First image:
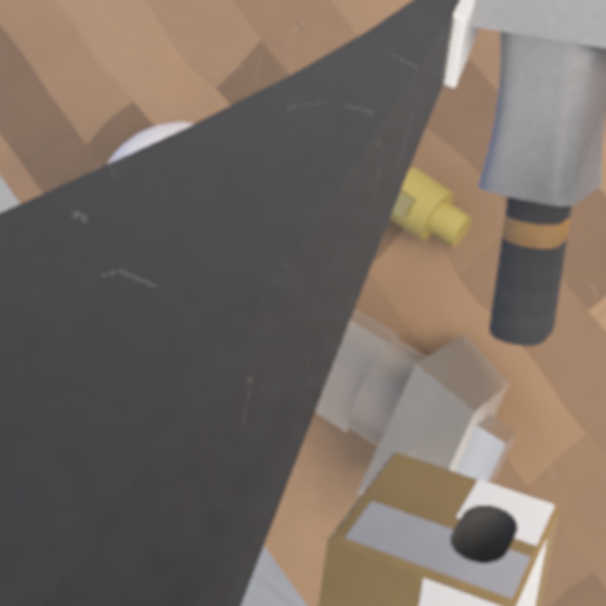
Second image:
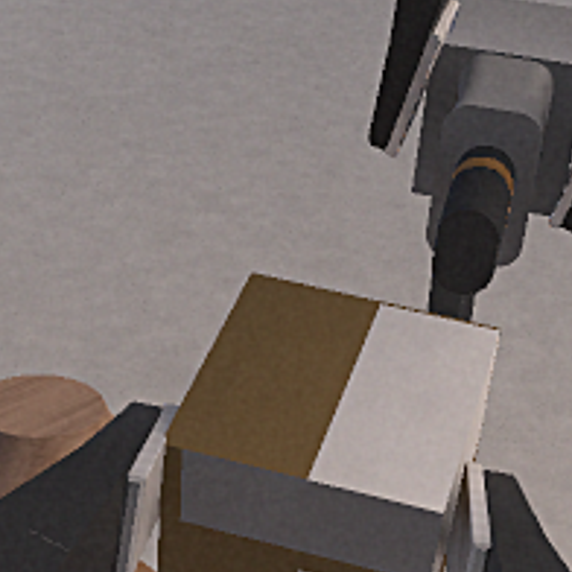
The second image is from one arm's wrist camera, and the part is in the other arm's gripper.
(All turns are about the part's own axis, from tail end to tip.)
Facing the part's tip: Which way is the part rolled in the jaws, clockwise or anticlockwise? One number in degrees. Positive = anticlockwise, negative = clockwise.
14
